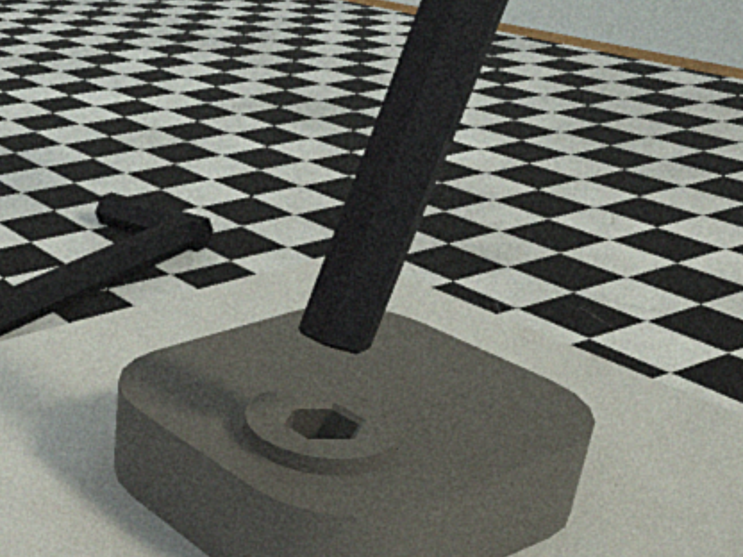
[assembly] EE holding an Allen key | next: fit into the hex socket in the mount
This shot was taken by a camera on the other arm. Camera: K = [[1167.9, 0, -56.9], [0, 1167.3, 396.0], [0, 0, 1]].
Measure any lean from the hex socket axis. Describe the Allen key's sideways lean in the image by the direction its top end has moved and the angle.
Right, 12°
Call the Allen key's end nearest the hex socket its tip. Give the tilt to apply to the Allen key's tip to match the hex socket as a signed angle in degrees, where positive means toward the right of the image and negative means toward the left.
+12°
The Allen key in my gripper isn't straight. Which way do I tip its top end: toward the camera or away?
Toward the camera.
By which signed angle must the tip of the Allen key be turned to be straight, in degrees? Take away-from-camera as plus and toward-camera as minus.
+14°
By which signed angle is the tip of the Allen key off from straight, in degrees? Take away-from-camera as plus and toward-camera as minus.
-14°
